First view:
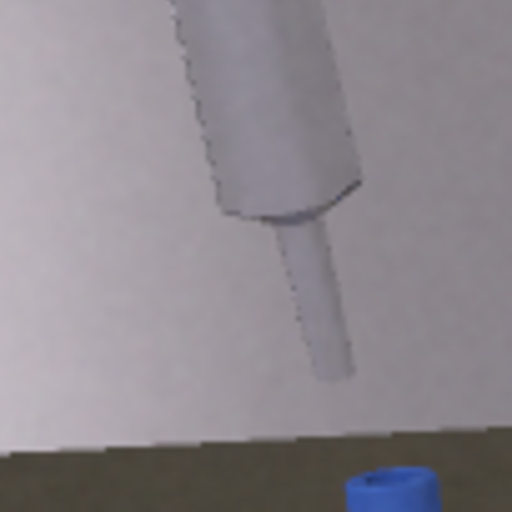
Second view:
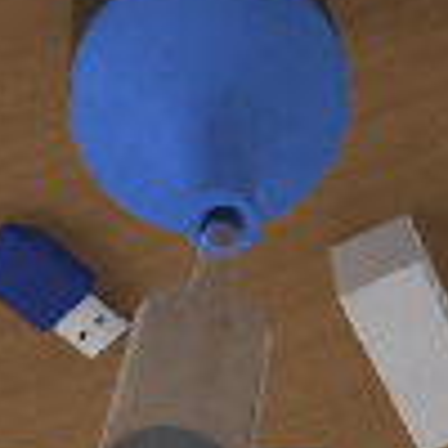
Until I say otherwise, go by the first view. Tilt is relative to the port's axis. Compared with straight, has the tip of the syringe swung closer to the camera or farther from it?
farther

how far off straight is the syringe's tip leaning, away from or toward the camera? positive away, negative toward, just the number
+7°

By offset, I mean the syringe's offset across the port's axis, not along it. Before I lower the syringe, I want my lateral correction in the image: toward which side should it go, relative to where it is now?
The right.

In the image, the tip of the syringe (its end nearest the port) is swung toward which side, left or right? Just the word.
right

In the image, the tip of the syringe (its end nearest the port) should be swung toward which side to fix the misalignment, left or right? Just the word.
left

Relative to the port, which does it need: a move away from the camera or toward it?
toward
